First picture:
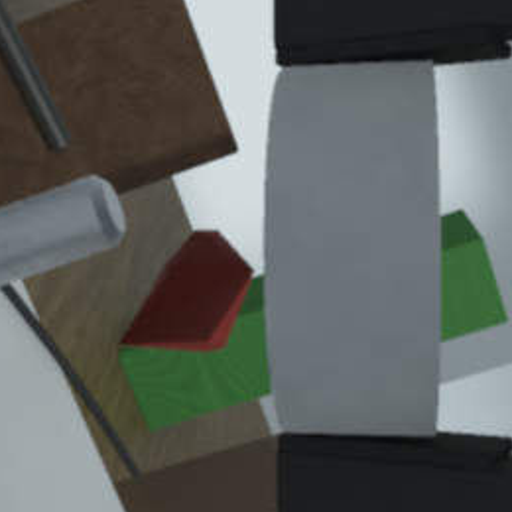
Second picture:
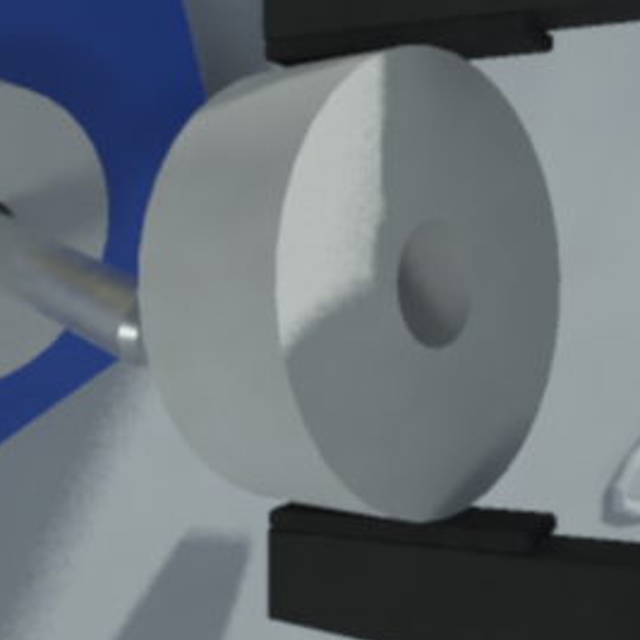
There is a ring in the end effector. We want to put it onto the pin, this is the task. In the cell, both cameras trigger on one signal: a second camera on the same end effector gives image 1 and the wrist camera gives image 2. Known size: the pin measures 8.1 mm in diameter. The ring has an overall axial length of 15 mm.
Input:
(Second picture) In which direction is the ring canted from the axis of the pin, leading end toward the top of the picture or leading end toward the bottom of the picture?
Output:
Down
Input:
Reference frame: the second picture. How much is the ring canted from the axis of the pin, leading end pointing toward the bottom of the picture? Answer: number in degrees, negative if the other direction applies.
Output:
+17.1
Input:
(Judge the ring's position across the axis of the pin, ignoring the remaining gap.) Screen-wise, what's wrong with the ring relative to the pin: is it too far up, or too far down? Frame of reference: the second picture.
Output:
It's too far up on the screen.
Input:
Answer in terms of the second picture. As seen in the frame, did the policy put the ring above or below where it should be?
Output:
Above
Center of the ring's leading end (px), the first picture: (285, 249)
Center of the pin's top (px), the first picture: (114, 207)
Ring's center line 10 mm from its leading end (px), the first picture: (383, 249)
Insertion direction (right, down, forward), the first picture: [-0.93, 0.31, 0.17]
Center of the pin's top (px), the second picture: (158, 333)
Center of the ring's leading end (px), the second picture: (296, 284)
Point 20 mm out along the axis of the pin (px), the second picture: (300, 408)
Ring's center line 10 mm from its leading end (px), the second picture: (387, 284)
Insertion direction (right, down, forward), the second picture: [-0.63, -0.31, 0.71]
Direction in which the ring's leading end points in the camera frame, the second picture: [-0.67, 0.00, 0.74]
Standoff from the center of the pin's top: 16.1 mm
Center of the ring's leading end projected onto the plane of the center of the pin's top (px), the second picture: (180, 235)
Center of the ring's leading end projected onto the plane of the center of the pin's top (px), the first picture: (143, 297)
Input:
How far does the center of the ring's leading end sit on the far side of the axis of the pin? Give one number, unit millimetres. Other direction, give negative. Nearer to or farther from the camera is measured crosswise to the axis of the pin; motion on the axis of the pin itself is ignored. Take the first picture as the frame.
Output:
-1.0
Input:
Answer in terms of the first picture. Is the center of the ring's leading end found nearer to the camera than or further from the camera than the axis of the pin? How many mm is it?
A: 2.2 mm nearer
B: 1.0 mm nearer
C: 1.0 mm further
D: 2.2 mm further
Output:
B
